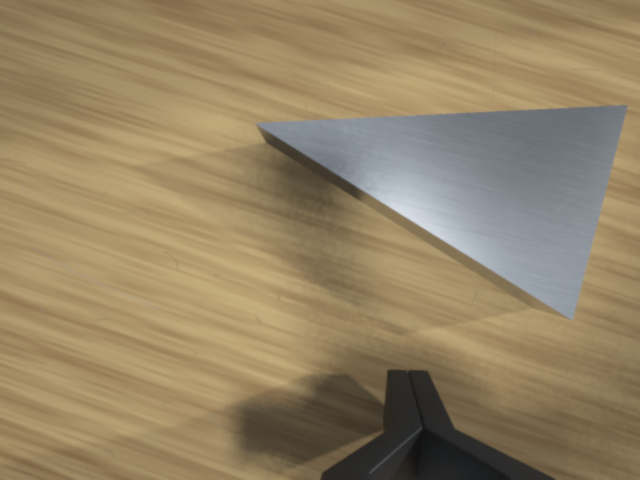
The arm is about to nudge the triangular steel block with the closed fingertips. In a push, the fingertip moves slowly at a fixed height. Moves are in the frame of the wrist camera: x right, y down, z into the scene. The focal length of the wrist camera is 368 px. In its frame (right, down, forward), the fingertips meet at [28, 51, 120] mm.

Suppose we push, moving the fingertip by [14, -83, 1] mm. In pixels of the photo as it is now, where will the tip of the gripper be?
[445, 144]

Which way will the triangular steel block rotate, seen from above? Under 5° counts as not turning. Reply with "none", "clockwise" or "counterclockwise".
clockwise
